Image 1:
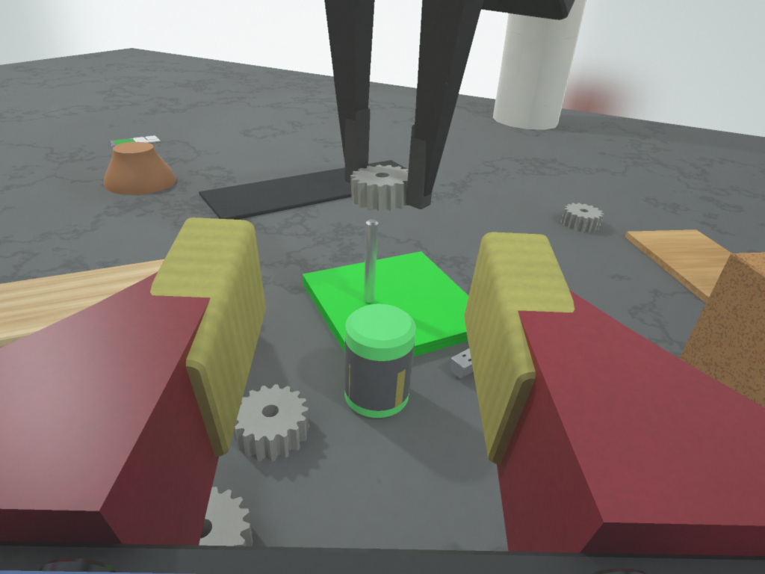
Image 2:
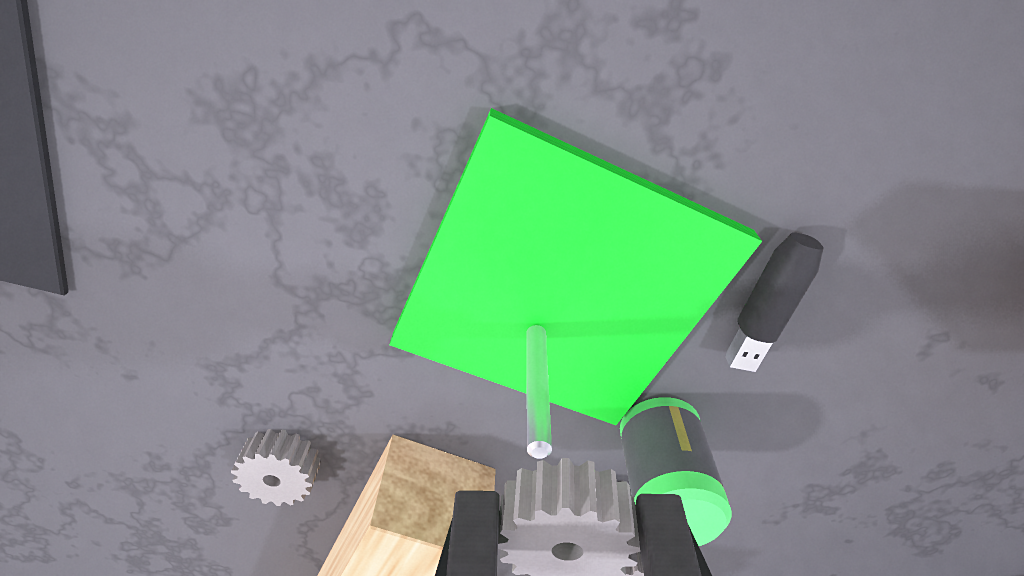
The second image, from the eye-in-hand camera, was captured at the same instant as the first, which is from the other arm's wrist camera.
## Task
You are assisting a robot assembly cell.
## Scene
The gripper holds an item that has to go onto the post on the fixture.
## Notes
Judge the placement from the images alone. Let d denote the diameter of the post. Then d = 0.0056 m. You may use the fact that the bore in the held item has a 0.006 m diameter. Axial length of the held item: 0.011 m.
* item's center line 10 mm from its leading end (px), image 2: (567, 546)
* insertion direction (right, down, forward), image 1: [-0.06, 0.84, 0.54]
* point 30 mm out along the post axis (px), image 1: (375, 157)

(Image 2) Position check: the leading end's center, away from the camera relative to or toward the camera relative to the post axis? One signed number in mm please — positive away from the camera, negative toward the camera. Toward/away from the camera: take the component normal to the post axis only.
1
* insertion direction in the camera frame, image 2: [0.02, -0.55, 0.84]
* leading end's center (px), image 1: (382, 199)
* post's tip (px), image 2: (539, 453)
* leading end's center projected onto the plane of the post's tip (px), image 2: (563, 453)
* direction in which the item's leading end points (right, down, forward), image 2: [0.07, -0.57, 0.82]
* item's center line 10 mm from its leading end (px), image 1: (382, 177)
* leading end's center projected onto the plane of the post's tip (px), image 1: (381, 224)
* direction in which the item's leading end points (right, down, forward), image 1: [0.00, 0.85, 0.53]
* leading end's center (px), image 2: (567, 501)
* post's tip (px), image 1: (372, 220)
